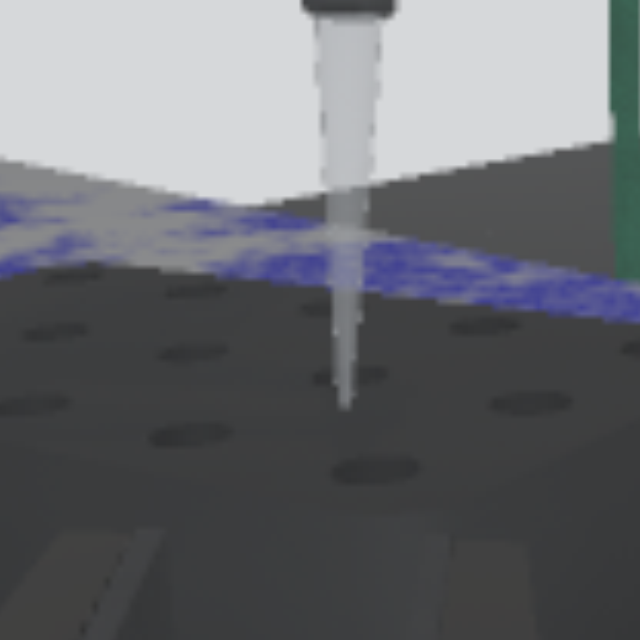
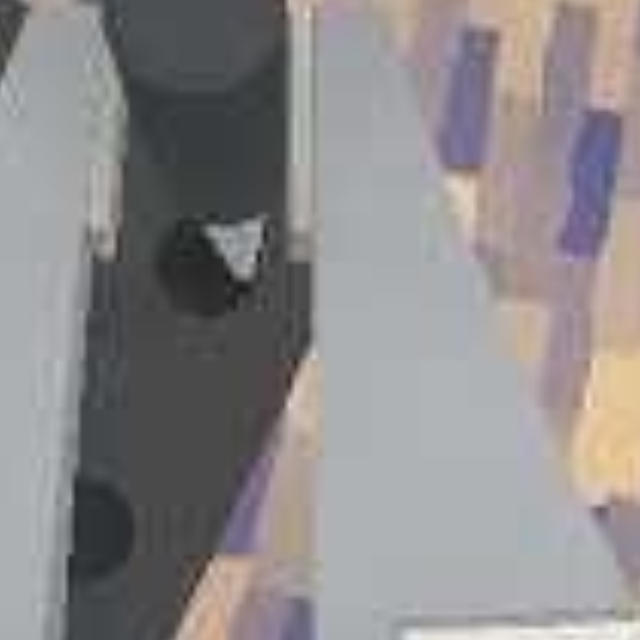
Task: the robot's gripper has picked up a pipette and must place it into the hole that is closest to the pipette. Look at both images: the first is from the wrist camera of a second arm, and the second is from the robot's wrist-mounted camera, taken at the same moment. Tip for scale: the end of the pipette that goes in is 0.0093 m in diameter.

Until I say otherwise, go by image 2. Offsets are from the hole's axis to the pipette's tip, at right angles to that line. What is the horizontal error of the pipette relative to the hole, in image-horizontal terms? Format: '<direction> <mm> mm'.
right 2.8 mm
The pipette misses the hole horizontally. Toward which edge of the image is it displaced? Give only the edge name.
right
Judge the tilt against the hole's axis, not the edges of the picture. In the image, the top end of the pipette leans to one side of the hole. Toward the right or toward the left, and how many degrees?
Toward the left, 12°
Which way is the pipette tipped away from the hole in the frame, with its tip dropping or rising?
dropping
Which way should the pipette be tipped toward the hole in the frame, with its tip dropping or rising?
rising
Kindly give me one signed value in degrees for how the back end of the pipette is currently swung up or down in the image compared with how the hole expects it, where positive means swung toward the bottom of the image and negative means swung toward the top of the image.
-2°
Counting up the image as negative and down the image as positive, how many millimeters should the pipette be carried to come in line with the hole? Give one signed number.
-2.9 mm
